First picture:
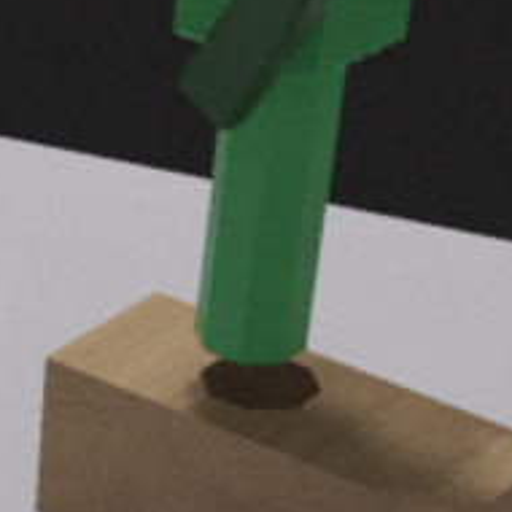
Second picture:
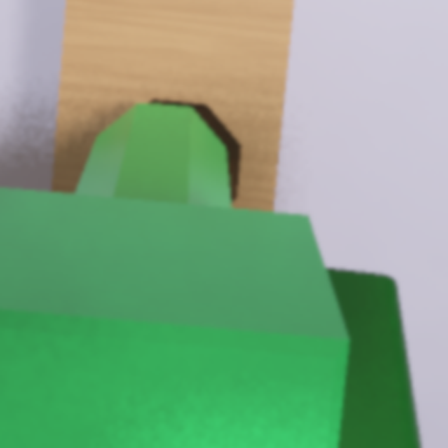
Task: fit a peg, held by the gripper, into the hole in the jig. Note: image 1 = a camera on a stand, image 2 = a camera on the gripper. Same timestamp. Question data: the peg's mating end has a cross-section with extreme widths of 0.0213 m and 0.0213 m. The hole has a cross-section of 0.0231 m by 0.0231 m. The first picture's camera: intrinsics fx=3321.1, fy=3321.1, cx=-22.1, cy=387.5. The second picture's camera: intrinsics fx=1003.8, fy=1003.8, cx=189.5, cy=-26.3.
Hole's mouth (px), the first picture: (260, 381)
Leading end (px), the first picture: (249, 343)
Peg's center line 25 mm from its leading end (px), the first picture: (264, 230)
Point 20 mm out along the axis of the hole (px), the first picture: (269, 293)
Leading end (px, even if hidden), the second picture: (159, 165)
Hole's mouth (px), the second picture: (174, 165)
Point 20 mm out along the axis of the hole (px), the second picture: (164, 202)
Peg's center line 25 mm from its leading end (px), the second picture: (152, 216)
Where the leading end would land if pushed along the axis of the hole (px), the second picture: (163, 151)
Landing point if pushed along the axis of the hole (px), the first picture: (245, 381)

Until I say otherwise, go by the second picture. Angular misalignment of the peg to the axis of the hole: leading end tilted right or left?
Left

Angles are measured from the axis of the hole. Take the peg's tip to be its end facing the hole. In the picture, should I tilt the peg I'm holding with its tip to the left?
No

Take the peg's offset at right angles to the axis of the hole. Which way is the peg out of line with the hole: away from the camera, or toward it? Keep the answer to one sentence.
It is out of line toward the camera.

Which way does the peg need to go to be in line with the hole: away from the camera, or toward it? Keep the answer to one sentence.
It needs to go away from the camera.

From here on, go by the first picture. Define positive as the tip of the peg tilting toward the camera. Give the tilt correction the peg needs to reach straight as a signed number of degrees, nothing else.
-3

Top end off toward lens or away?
away

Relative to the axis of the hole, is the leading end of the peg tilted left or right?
Left

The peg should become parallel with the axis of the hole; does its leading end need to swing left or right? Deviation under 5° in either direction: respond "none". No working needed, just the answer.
none
